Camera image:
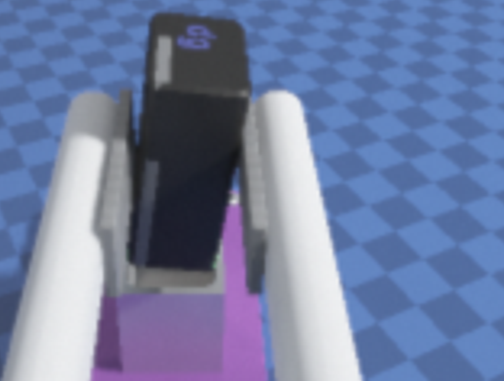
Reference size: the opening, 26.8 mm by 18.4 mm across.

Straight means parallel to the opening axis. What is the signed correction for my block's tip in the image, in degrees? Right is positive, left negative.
7°
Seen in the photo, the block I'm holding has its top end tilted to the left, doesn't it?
No
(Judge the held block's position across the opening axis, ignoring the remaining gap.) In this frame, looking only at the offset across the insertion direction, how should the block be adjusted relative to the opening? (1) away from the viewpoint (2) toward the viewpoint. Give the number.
1
